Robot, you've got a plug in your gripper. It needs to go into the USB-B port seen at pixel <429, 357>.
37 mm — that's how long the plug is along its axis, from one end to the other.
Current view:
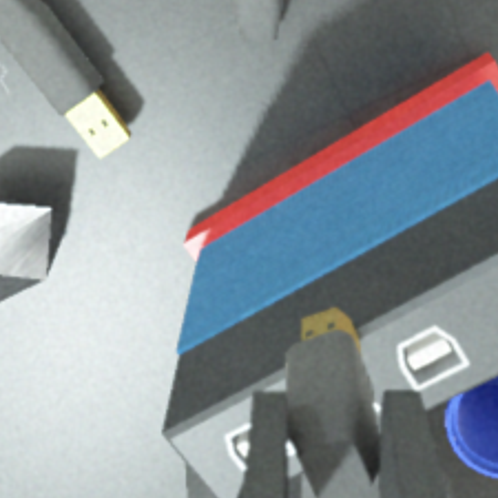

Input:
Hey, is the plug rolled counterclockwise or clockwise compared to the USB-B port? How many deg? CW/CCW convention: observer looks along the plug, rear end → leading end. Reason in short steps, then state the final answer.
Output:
Across its leading end, its midline runs from (303, 340) to (352, 323)
Matched to the USB-B port, that would run from (305, 343) to (350, 319)
So it's rolled about 11° clockwise
Final answer: 11° clockwise
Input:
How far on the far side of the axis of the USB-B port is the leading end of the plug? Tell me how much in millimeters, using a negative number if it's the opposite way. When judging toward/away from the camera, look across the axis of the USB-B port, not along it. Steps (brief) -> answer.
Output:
Leading end at (327, 331), USB-B port at (429, 357)
Gap along the axis ≈ 0.2 mm
Pushed straight in, it lands at (327, 331)
Its miss has a component of 39.2 px to the near side
Scale that way ≈ 5.59 px/mm
Offset = 39.2 / 5.59 = 7.0 mm
Final answer: -7.0
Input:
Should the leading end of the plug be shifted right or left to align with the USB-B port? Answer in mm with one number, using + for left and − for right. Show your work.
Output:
Leading end at (327, 331), USB-B port at (429, 357)
Gap along the axis ≈ 0.2 mm
Pushed straight in, it lands at (327, 331)
Its miss has a component of 97.4 px left
Scale that way ≈ 6.43 px/mm
Offset = 97.4 / 6.43 = 15.1 mm
Final answer: -15.1
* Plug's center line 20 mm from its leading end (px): (331, 400)
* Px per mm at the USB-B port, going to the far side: 5.5
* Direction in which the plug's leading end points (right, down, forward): [-0.01, -0.49, 0.87]
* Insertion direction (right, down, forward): [-0.01, -0.50, 0.87]
